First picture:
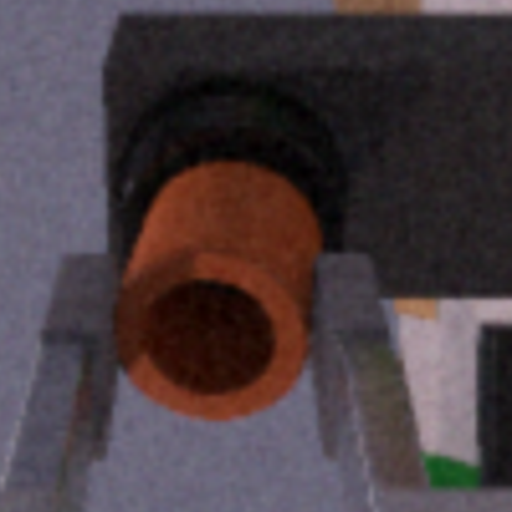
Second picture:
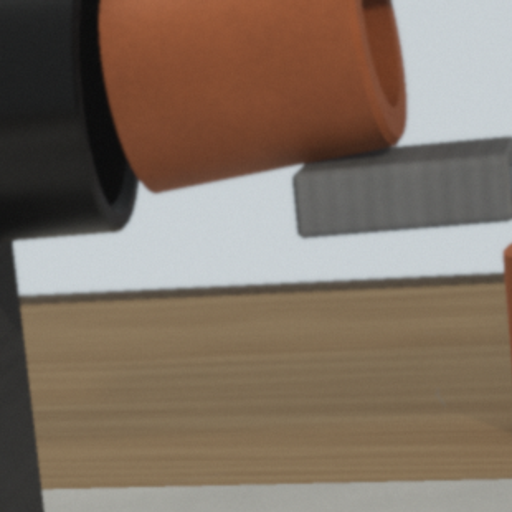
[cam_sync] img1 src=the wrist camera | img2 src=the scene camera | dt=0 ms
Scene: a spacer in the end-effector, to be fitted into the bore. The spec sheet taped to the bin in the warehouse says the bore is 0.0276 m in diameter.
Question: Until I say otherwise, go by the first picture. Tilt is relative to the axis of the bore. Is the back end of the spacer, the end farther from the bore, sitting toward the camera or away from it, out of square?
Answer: Away from it
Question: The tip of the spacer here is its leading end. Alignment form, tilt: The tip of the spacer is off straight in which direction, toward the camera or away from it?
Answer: The tip is off straight by 2.6° toward the camera.
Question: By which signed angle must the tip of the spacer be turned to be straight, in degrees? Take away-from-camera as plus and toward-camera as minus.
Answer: +2.6°
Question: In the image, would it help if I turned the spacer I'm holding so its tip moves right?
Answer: No
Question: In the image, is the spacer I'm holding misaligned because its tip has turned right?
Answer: Yes
